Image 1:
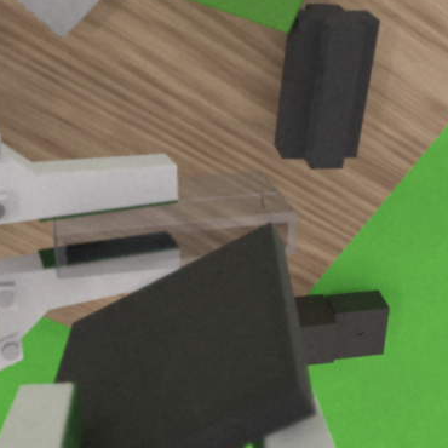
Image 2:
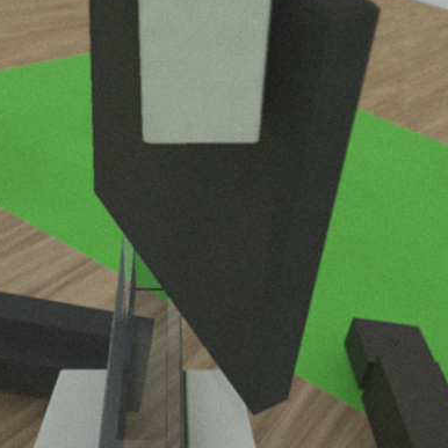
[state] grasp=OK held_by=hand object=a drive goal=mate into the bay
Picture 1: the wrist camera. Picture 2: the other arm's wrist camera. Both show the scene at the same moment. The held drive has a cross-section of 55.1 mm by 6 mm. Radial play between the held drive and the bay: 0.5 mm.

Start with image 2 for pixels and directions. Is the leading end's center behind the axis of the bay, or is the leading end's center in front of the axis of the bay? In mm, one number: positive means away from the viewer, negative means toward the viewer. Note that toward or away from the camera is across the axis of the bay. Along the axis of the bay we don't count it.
-2.8

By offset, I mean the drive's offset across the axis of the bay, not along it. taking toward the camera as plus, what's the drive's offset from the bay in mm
+2.8 mm

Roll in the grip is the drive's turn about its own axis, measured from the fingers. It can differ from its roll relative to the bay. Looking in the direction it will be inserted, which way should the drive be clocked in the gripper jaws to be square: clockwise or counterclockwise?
Clockwise

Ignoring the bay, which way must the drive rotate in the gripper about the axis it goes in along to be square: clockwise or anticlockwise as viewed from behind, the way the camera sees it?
clockwise

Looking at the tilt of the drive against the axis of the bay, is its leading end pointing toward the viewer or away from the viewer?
away

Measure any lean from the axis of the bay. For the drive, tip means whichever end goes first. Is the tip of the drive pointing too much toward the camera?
No

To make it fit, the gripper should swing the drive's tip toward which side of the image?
Right

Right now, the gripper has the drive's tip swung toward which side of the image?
Left

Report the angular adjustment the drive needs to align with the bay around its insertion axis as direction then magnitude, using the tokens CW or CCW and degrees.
CW 29

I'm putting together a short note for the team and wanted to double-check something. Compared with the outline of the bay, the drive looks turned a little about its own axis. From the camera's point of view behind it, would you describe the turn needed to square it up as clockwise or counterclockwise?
Clockwise

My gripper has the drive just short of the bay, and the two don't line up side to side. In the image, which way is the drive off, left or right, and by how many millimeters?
Right, 5.2 mm

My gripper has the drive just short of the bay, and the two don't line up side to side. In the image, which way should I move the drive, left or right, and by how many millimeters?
Left, 5.2 mm
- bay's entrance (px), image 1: (179, 245)
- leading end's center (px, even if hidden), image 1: (175, 282)
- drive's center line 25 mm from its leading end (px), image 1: (169, 341)
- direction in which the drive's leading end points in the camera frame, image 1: [0.04, -0.34, 0.94]
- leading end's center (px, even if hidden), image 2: (176, 283)
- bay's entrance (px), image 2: (147, 318)
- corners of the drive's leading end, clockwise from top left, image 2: (98, 195), (120, 188), (281, 400), (254, 413)
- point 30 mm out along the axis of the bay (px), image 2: (144, 166)
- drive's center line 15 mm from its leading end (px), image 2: (181, 217)
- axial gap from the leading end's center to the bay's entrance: 9.4 mm
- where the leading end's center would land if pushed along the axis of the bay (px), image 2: (176, 328)
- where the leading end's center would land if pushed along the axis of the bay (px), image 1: (169, 265)

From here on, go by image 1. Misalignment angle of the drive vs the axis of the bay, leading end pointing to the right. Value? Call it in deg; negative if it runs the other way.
12

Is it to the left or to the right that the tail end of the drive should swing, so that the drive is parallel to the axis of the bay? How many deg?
12 degrees right
